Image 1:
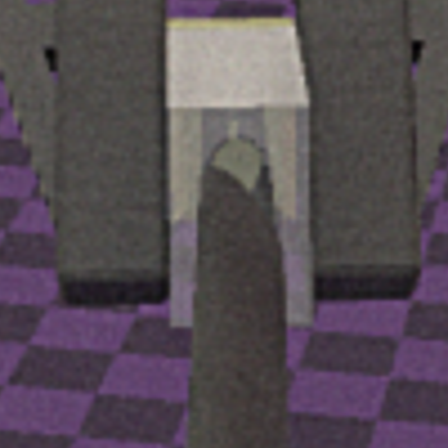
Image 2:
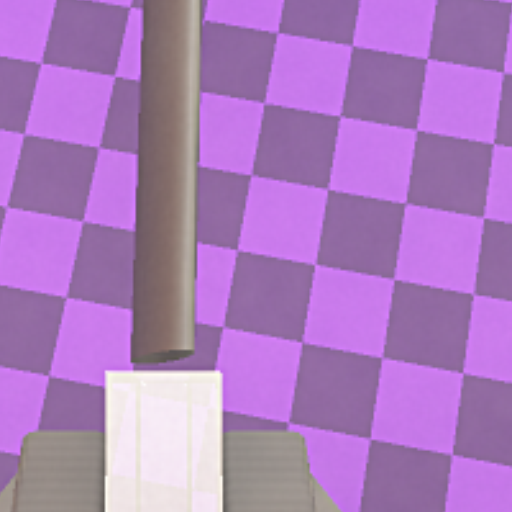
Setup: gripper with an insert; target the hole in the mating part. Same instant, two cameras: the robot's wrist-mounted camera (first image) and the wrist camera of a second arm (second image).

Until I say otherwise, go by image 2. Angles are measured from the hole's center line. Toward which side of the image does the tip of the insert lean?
Left
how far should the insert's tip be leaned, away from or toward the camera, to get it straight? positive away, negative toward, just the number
+6°
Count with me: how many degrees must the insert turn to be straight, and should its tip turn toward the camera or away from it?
6 degrees, away from the camera.
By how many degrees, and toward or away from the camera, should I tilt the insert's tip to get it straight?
6 degrees, away from the camera.
